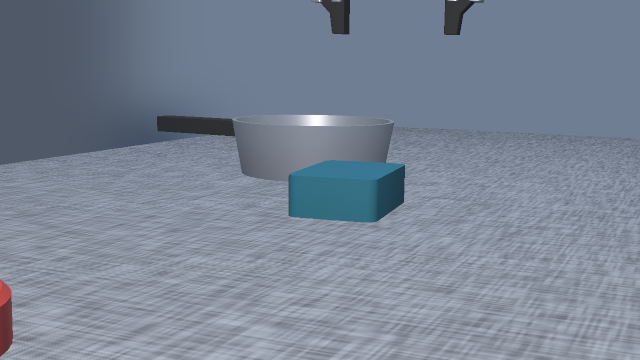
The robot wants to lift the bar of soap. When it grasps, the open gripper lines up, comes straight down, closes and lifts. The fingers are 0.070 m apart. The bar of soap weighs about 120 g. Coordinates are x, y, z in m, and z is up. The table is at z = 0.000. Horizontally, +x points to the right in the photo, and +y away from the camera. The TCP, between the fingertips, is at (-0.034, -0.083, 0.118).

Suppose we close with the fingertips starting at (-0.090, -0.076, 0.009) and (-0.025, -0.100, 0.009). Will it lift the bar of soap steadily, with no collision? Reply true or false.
true
